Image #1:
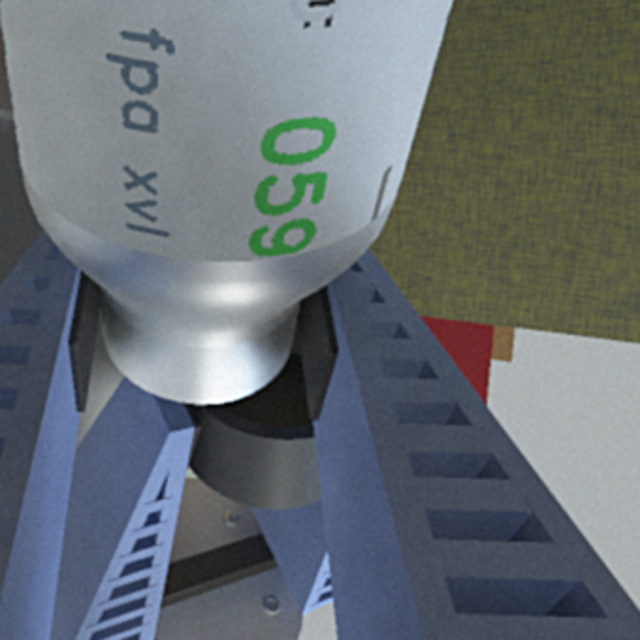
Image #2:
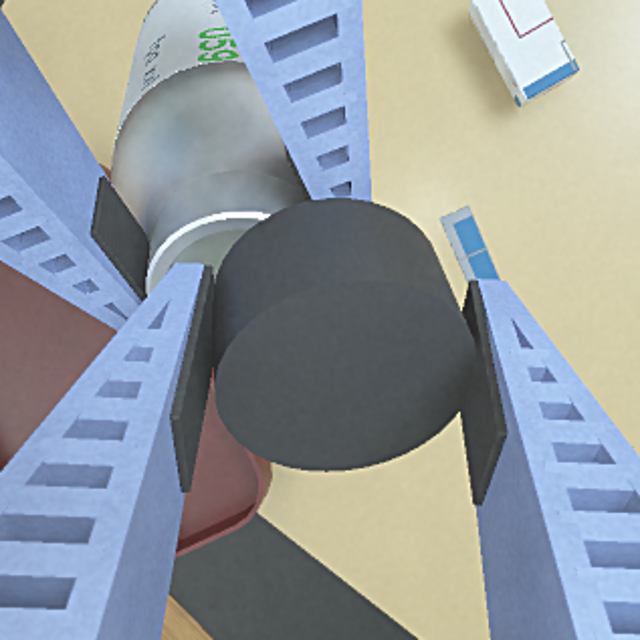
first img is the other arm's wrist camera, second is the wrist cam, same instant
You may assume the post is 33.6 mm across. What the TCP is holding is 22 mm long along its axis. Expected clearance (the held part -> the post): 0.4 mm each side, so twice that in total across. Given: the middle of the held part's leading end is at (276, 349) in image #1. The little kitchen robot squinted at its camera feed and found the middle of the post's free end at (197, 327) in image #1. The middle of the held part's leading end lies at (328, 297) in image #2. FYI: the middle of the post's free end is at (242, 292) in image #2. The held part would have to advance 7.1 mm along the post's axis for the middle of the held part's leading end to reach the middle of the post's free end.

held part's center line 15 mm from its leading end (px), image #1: (269, 400)
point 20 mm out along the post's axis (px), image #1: (192, 397)
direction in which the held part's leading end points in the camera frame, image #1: [0.01, -0.79, -0.61]
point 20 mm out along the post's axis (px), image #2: (245, 372)
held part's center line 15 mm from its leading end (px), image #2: (341, 356)
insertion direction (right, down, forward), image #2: [-0.12, -0.65, 0.75]
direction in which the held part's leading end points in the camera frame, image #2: [-0.14, -0.63, 0.77]
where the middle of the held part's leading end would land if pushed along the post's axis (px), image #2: (324, 271)
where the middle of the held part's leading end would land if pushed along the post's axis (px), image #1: (281, 323)
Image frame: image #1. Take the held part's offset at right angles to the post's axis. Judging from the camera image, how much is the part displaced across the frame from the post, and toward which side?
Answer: 14.7 mm toward the right
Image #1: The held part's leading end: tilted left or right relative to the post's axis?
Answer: left
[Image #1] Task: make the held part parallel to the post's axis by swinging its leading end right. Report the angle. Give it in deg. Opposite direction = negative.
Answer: +2
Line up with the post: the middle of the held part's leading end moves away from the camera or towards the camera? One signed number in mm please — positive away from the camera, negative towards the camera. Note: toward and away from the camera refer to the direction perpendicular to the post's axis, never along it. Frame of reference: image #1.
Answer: -3.8
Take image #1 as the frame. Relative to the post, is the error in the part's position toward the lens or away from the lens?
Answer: Away from the lens
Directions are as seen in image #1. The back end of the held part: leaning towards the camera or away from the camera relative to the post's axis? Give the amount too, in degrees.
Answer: 1° towards
